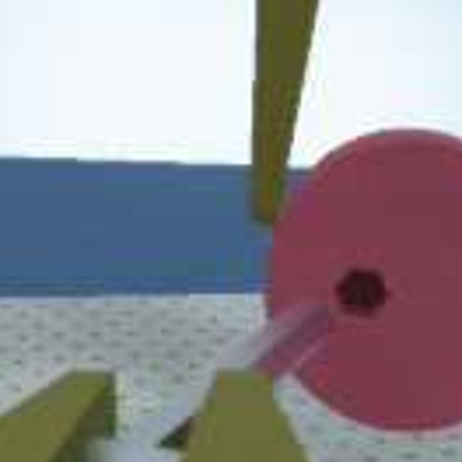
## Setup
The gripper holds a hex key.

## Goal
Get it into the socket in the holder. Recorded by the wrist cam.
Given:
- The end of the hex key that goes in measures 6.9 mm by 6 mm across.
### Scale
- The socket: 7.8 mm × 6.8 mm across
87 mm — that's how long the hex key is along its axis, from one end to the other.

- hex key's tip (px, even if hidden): (309, 322)
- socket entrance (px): (361, 294)
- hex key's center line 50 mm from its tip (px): (219, 400)
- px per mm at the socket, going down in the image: 7.0
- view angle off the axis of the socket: 11°
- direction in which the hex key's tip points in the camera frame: [0.15, 0.04, 0.99]
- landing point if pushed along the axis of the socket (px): (312, 304)
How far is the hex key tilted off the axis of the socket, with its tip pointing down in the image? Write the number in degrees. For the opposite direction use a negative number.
+2
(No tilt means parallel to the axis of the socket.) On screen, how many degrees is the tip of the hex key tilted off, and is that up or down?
2°, down
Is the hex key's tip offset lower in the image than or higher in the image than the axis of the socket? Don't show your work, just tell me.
lower
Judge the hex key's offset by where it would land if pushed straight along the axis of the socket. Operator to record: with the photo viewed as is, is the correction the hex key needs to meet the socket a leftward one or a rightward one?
Rightward
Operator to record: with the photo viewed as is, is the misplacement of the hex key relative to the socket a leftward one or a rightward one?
Leftward
